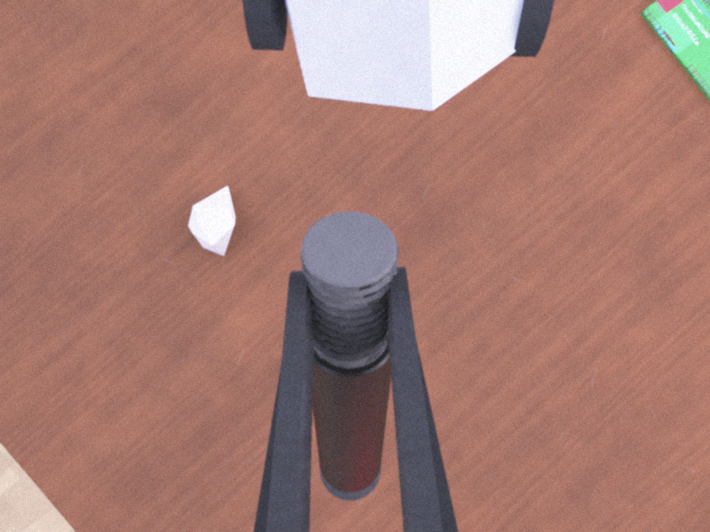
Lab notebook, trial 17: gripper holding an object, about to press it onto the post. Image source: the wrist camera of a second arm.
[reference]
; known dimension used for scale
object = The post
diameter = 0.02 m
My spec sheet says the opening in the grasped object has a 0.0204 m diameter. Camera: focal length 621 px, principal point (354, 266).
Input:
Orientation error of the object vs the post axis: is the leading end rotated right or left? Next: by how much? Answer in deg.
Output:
right, 7°

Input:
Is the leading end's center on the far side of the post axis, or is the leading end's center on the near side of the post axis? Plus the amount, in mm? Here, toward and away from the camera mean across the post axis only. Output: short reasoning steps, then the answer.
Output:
Leading end at (400, 38), post at (349, 245)
Gap along the axis ≈ 40.7 mm
Pushed straight on, it lands at (387, 211)
Its miss has a component of 35.8 px to the far side
Scale that way ≈ 3.78 px/mm
Offset = 35.8 / 3.78 = 9.5 mm
So: far side, 9.5 mm

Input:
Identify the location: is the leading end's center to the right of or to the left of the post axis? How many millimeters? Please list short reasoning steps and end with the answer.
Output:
Leading end at (400, 38), post at (349, 245)
Gap along the axis ≈ 40.7 mm
Pushed straight on, it lands at (387, 211)
Its miss has a component of 37.1 px right
Scale that way ≈ 4.9 px/mm
Offset = 37.1 / 4.9 = 7.6 mm
So: right, 7.6 mm

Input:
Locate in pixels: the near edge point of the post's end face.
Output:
(347, 283)

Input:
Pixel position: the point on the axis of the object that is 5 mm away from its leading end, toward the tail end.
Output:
(398, 8)

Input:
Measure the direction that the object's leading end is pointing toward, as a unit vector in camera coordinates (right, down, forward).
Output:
[0.12, 0.60, 0.79]

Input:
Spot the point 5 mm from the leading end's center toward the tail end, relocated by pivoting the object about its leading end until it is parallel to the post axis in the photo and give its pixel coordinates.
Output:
(402, 8)

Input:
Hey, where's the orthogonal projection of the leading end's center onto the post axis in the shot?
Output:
(348, 75)

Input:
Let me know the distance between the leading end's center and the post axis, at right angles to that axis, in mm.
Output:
12.1 mm
